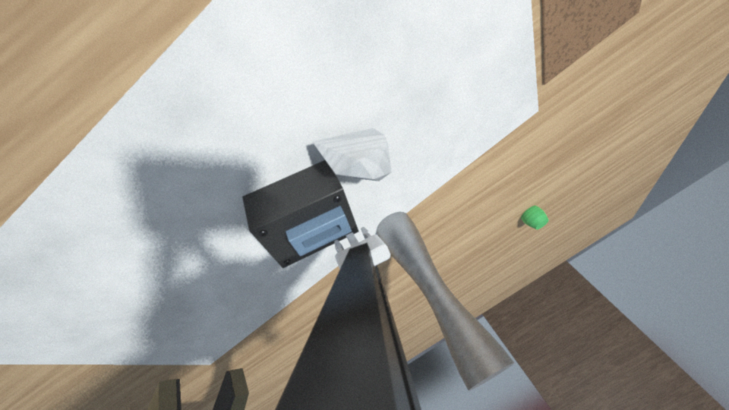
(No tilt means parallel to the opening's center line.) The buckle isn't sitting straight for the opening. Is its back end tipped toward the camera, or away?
Toward
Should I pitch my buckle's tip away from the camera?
No.
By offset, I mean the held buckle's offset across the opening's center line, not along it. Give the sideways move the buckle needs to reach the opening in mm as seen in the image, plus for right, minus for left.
-16 mm
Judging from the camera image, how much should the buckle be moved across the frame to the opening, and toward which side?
16 mm toward the left
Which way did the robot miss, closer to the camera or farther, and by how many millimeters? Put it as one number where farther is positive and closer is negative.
+12 mm
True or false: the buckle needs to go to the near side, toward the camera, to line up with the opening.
True
